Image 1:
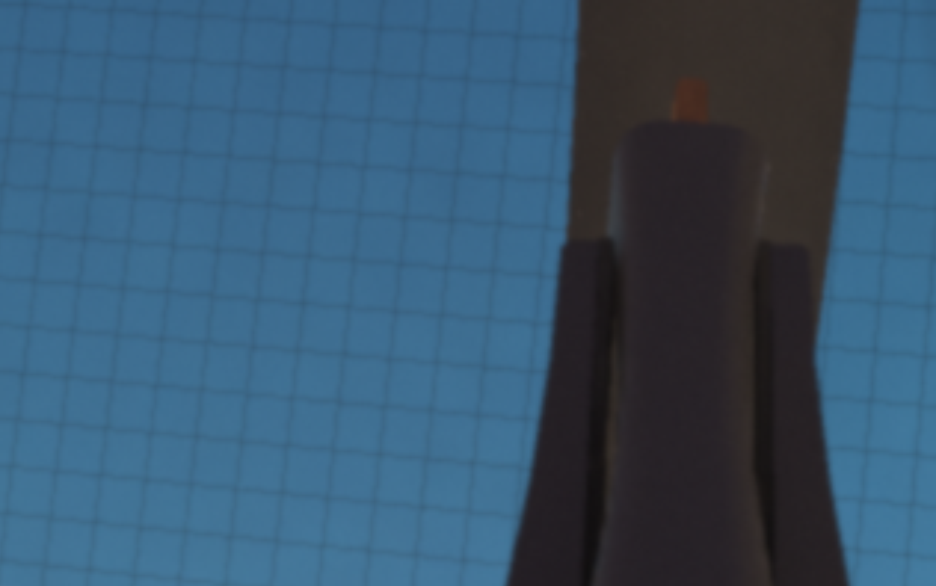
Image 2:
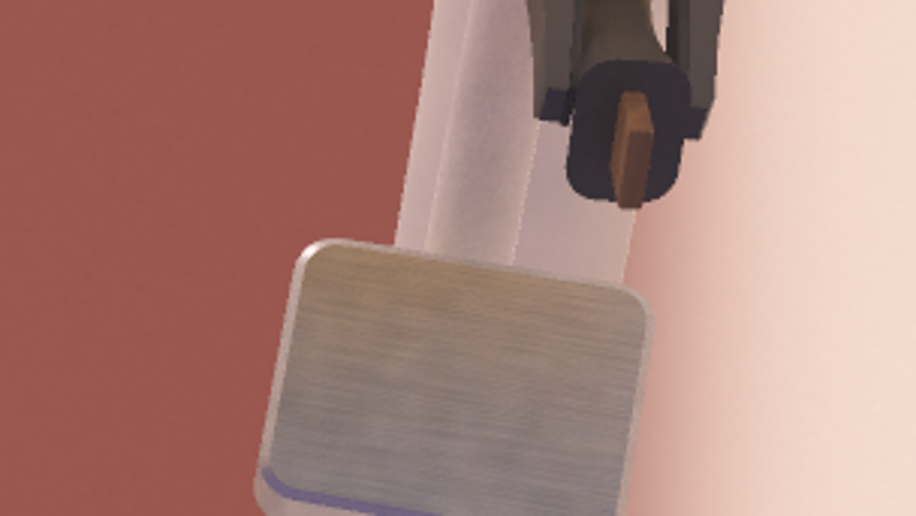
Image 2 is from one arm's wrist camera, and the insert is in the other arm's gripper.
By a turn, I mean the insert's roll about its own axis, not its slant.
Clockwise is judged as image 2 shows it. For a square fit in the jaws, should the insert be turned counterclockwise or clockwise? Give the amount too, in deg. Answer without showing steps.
clockwise, 4°

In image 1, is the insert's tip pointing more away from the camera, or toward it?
away

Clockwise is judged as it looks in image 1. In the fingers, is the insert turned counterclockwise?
no

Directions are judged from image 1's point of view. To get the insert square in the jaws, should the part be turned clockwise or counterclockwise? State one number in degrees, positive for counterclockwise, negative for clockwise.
4

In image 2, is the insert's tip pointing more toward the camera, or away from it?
toward
